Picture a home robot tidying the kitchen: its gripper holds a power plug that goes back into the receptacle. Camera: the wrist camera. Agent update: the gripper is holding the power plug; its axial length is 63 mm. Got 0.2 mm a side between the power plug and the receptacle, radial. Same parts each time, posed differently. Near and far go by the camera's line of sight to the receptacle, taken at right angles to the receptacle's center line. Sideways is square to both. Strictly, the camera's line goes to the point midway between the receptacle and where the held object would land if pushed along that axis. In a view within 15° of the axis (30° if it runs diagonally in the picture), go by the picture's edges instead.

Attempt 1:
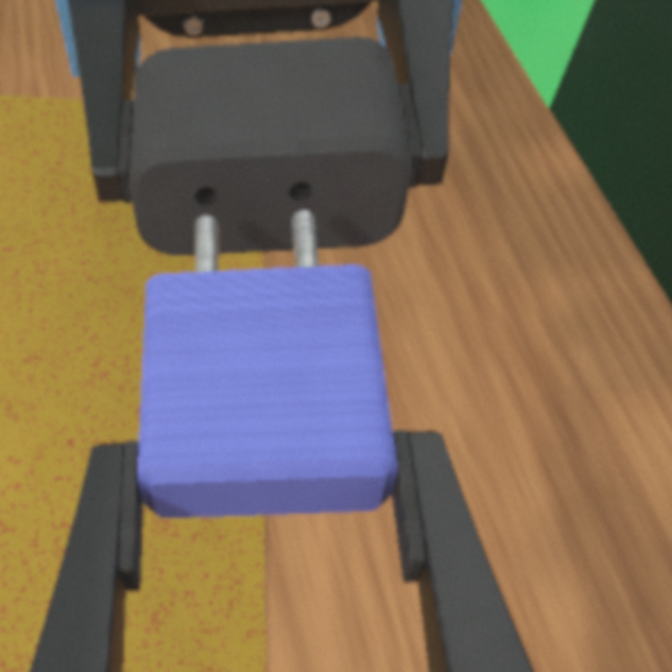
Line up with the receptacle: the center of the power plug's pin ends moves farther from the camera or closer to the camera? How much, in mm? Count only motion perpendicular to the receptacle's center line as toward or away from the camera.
0.0 mm
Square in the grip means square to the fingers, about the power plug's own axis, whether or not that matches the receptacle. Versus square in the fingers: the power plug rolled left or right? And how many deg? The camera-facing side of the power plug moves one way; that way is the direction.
0°
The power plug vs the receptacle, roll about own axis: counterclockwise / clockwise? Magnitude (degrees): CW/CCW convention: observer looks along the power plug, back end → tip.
0°
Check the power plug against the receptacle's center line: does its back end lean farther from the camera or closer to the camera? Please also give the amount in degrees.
0°

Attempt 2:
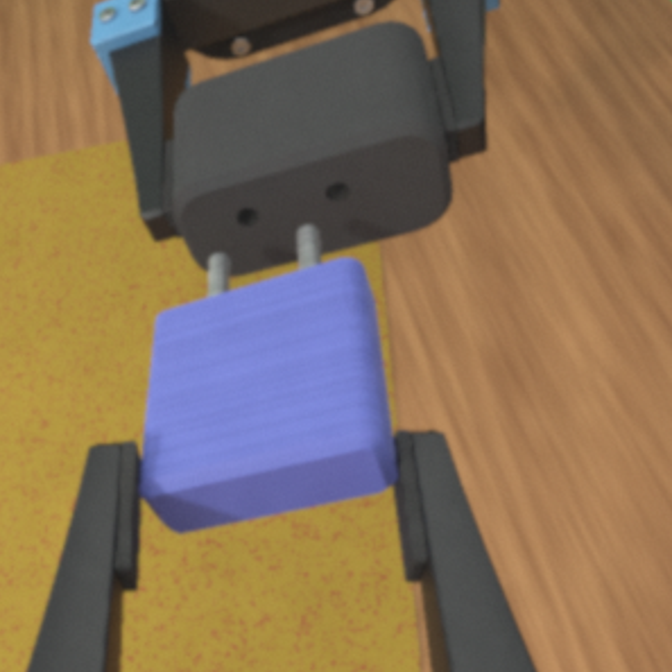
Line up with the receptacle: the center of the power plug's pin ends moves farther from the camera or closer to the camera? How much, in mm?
Closer, 3.0 mm
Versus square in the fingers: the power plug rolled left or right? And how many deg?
Left, 19°
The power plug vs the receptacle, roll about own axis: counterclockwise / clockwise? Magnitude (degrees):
Counterclockwise, 3°
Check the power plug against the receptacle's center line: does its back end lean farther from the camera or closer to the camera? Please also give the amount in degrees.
Closer, 7°

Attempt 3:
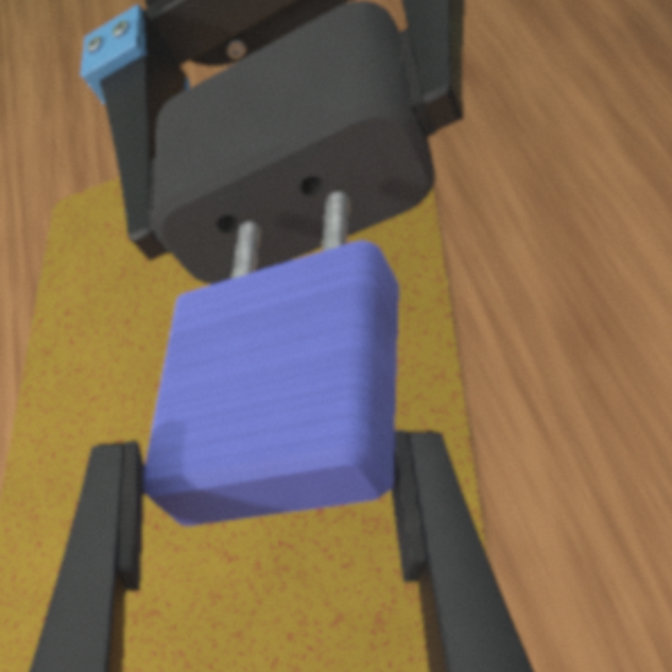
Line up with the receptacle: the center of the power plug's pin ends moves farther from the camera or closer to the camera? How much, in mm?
Farther, 2.7 mm
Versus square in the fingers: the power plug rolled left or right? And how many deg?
Left, 27°
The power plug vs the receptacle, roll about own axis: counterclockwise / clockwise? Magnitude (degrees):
0°
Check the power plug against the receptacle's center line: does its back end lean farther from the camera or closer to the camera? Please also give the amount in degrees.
Farther, 1°

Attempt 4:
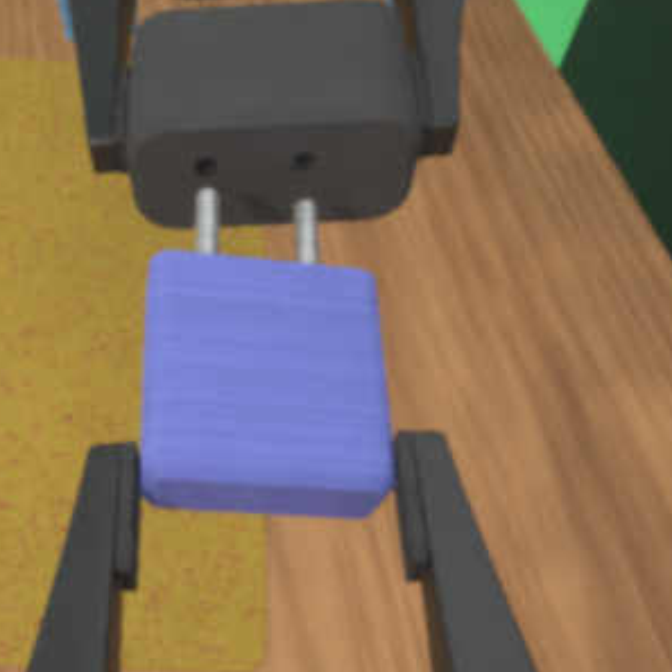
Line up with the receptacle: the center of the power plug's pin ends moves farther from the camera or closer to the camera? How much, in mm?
Closer, 2.2 mm
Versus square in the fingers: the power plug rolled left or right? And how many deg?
Right, 12°
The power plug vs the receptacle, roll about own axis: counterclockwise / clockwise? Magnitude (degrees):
Clockwise, 12°
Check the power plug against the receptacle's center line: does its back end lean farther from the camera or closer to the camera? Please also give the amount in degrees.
Farther, 3°

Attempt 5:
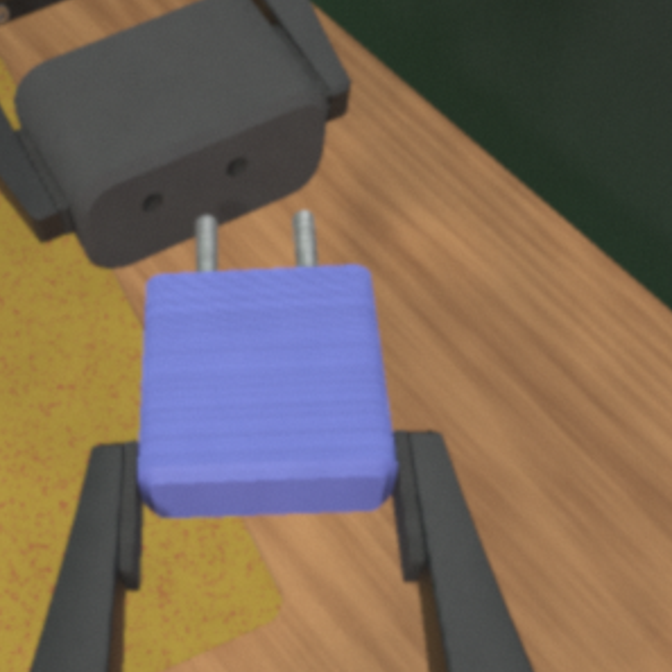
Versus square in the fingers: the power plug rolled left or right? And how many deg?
0°
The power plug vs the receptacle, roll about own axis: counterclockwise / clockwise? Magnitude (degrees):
0°
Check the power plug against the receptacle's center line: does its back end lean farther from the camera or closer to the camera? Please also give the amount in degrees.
Closer, 18°

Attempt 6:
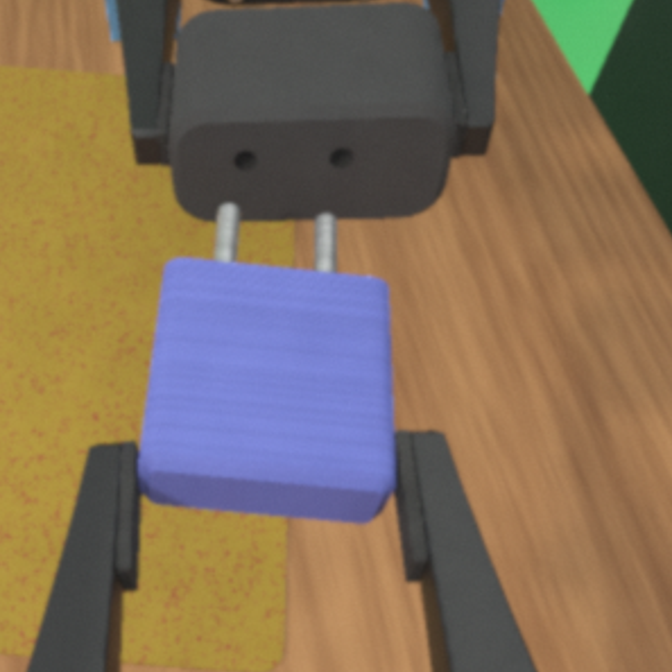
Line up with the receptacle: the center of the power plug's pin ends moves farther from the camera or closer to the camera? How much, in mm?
Closer, 3.5 mm
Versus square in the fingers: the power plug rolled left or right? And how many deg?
Right, 7°
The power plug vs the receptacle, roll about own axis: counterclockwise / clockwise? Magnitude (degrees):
Clockwise, 7°
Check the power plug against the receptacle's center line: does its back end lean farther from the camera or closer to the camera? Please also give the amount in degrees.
0°
